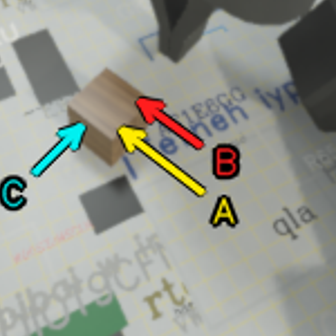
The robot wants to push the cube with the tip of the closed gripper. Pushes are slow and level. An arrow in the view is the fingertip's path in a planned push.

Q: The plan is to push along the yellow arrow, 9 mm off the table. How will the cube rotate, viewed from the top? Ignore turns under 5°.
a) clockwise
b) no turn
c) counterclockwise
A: b
